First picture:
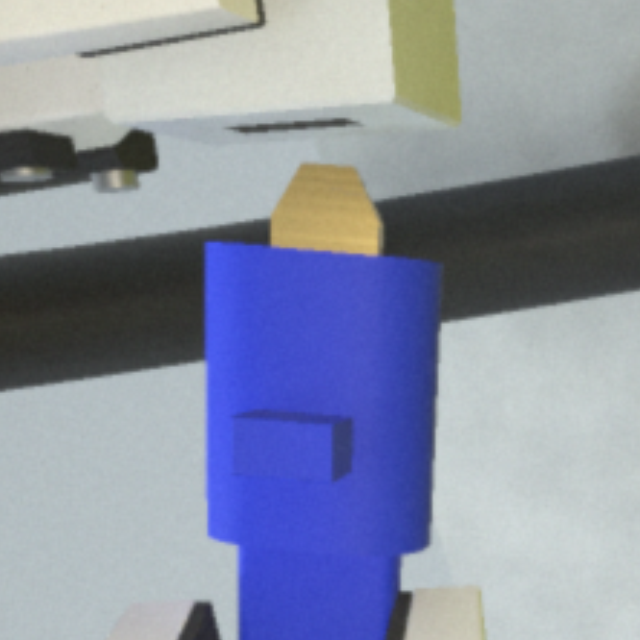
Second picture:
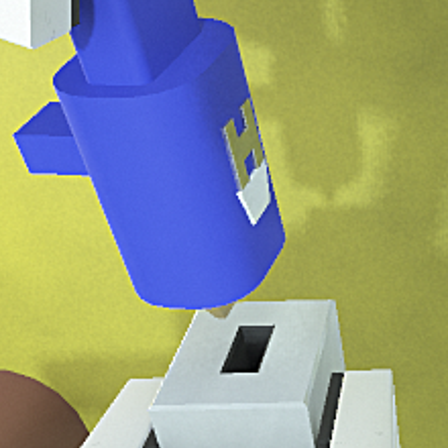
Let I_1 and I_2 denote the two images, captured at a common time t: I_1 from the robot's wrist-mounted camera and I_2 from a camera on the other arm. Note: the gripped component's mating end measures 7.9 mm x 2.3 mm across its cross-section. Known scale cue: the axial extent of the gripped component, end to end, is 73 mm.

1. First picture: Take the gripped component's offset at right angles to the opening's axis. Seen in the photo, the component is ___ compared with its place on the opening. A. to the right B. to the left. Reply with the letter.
A
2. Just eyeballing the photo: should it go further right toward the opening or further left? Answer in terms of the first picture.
It should go further left.
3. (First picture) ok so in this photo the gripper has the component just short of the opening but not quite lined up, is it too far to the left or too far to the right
too far to the right
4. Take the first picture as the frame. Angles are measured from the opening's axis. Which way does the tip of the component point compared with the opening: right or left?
Right
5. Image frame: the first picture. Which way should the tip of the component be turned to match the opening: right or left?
Left
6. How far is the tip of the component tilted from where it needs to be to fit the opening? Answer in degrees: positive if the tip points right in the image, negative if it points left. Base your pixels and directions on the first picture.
+7°
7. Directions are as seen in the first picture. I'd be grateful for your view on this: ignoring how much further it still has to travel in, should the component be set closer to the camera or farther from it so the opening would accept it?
farther
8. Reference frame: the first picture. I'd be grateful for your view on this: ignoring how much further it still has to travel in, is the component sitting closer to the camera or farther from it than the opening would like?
closer
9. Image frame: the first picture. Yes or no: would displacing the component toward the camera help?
No
